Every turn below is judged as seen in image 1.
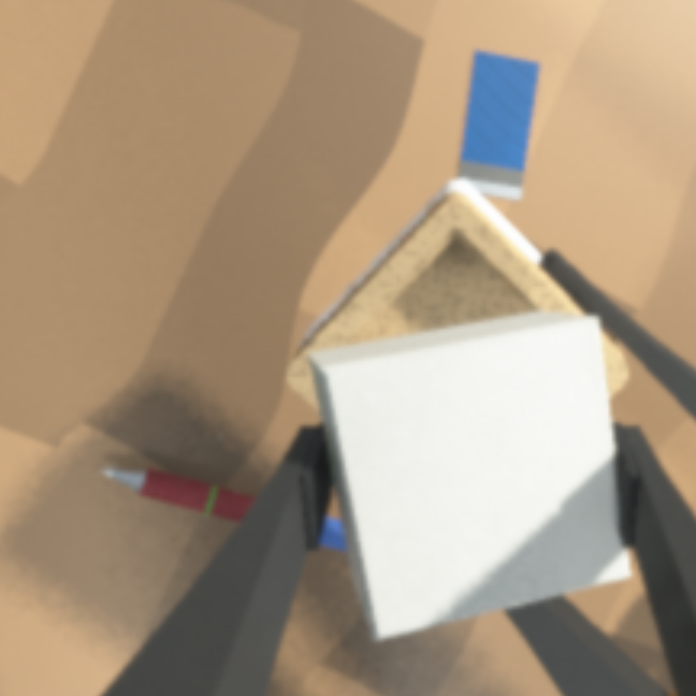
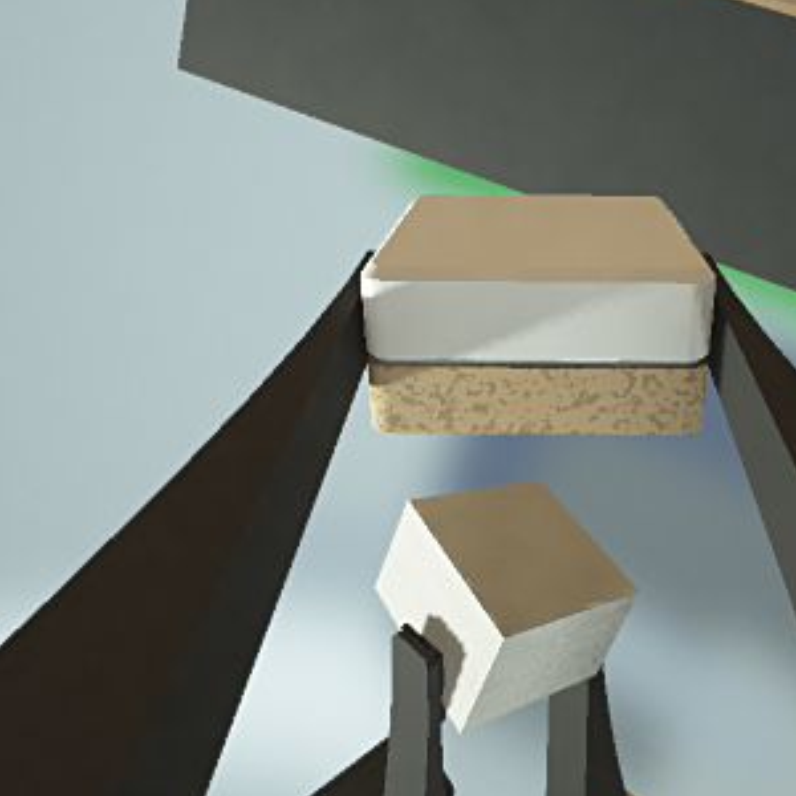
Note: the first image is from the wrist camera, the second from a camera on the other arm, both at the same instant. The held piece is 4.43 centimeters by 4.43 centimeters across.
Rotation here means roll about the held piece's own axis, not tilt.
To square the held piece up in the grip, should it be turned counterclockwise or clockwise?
clockwise
